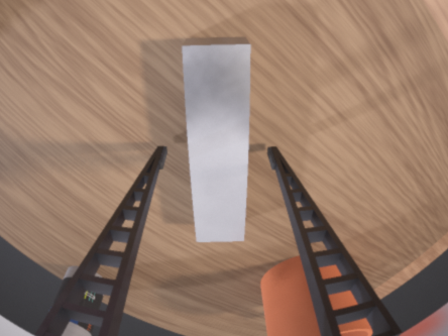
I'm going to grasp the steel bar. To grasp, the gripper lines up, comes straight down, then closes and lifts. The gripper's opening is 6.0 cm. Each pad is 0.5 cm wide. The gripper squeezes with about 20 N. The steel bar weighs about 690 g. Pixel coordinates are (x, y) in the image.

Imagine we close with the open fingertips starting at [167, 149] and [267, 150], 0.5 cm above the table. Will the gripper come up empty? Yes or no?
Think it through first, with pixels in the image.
Way in: clear.
The fingers overlap it by 1.6 cm from their tips.
Width at the pads: 3.1 cm
Once gripped, the pads press on it head-on.
Weight: about 690 g
Center of mass: [218, 154], 0.1 cm horizontally from the middle of where it's gripped
The pads can hold that.
Answer: No
